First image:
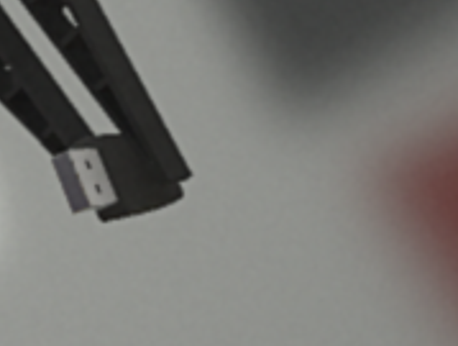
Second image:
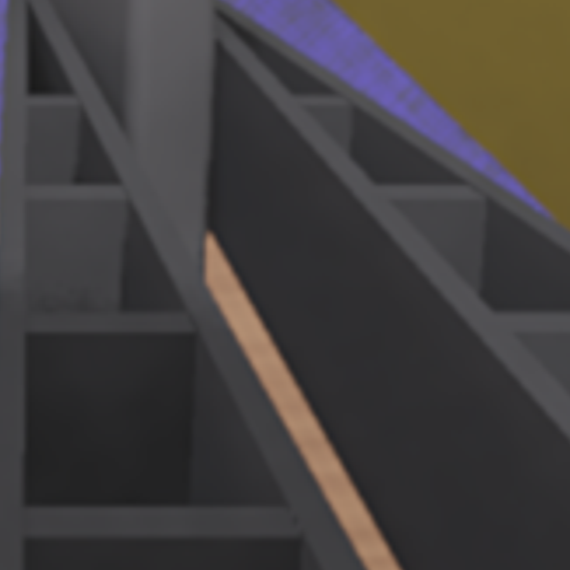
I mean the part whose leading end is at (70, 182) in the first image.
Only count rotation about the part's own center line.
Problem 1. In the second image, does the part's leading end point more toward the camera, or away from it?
away
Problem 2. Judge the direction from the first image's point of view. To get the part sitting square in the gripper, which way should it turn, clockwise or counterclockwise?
counterclockwise
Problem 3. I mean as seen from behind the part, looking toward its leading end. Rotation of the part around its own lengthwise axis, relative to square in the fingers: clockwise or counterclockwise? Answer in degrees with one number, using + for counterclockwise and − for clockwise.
14.2
